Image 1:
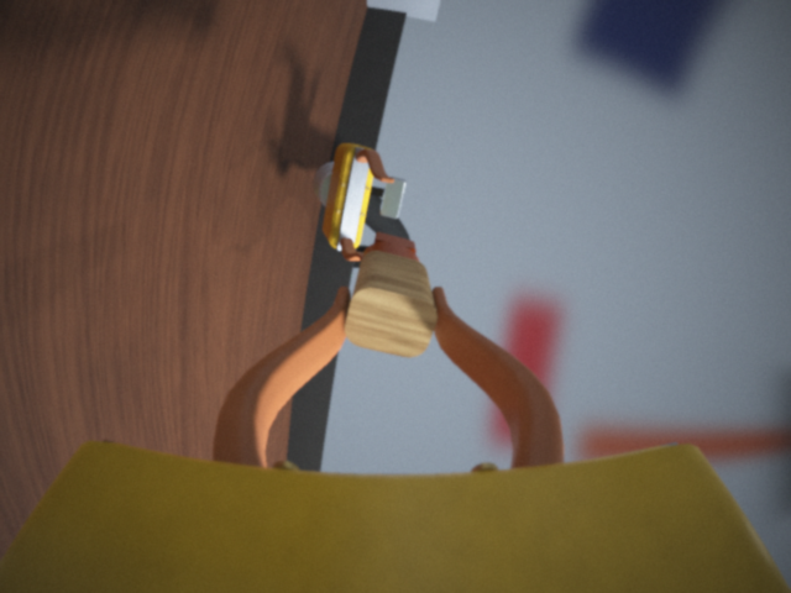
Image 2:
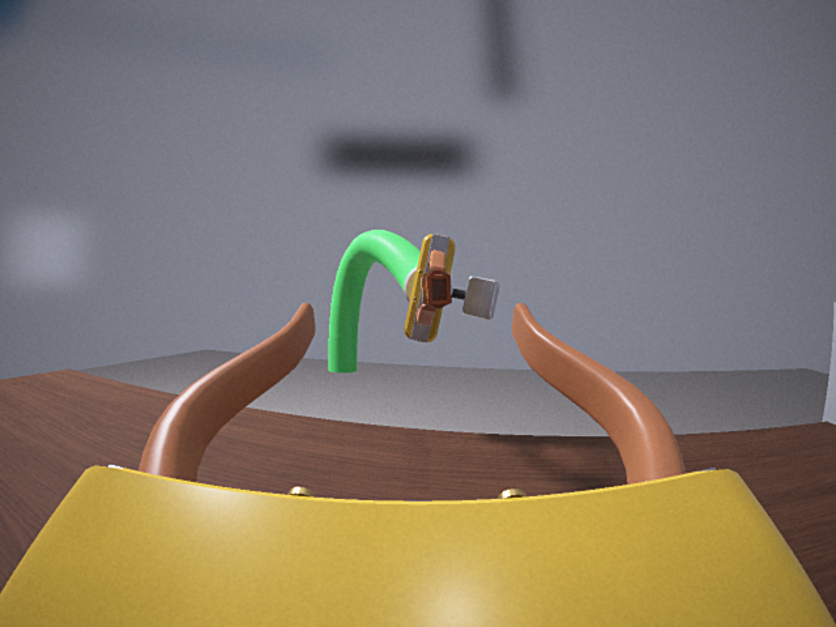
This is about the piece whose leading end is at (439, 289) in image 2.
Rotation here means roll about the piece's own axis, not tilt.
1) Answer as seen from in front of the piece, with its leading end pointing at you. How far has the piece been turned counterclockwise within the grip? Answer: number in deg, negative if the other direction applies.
15
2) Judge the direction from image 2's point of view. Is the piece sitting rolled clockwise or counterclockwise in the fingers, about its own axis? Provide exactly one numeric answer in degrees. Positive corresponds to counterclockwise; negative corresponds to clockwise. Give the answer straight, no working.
15
